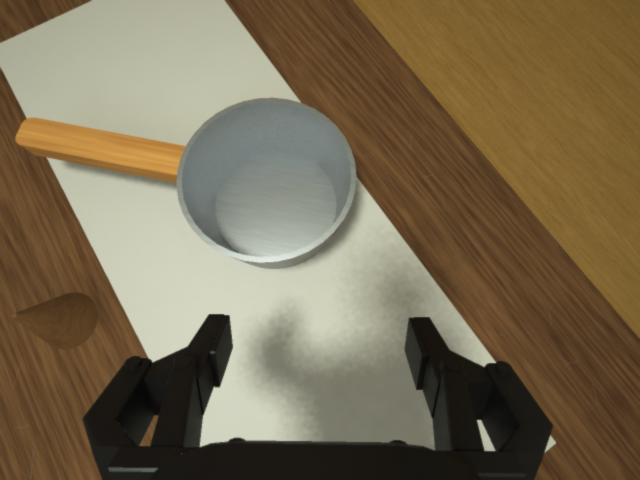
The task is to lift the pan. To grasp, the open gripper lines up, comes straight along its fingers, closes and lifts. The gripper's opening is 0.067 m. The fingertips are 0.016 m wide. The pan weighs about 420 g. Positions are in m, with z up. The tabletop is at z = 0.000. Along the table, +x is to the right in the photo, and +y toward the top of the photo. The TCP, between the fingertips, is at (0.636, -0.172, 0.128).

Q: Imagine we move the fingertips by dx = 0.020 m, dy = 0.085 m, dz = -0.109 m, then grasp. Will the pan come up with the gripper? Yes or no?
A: No

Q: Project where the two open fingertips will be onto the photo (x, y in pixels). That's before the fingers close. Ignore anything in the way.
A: (300, 215) and (391, 217)
